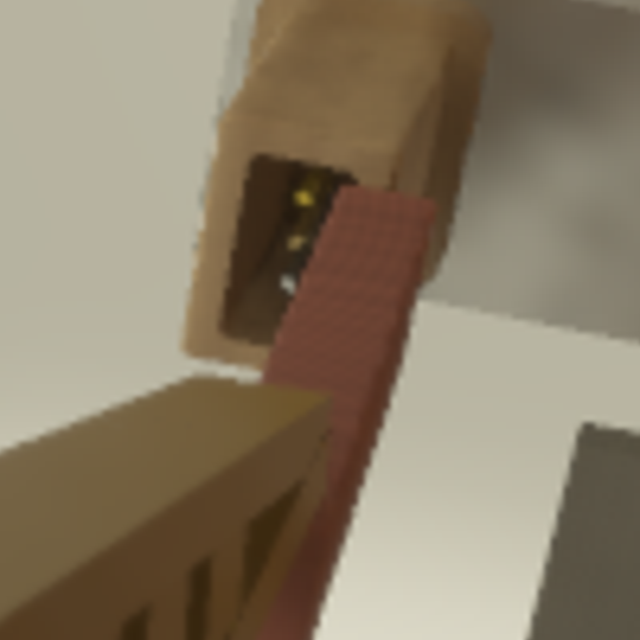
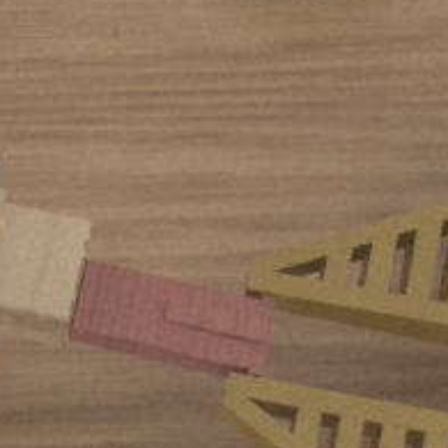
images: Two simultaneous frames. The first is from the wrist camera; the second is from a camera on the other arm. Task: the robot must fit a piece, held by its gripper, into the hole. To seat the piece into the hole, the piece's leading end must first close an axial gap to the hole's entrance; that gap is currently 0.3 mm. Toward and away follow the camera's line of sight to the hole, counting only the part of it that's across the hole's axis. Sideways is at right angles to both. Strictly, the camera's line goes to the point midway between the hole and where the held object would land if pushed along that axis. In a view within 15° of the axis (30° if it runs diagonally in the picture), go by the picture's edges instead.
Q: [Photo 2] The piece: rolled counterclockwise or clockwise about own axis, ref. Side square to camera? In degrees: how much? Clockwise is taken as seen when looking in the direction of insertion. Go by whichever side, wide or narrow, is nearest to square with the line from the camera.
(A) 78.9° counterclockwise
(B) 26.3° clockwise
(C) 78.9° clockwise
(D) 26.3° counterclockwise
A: B
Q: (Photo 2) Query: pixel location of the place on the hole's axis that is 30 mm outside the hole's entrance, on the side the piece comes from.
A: x=273, y=326
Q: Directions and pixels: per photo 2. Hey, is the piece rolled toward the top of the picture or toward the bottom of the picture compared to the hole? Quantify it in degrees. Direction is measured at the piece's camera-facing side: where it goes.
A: up, 0.3°
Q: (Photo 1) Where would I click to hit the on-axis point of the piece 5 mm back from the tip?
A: x=353, y=329
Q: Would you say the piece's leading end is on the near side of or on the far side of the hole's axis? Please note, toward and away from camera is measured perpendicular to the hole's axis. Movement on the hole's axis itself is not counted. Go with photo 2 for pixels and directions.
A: far side
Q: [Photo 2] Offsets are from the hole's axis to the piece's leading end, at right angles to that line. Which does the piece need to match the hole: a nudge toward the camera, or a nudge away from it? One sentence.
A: It needs a nudge toward the camera.
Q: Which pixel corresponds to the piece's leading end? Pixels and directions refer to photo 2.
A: x=76, y=299
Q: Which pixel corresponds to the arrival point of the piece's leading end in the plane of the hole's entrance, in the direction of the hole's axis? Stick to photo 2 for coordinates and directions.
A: x=74, y=298
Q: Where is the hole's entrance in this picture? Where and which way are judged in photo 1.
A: x=287, y=256
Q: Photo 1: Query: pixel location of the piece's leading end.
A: x=372, y=276
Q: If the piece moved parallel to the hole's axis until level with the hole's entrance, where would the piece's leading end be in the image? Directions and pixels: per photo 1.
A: x=374, y=273
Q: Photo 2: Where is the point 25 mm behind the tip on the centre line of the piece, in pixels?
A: x=234, y=336
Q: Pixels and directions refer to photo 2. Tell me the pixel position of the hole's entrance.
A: x=77, y=284
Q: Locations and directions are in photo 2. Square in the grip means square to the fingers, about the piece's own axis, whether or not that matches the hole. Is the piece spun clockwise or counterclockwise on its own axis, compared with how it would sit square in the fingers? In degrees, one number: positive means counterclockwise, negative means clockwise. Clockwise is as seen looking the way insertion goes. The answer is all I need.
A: -4.9
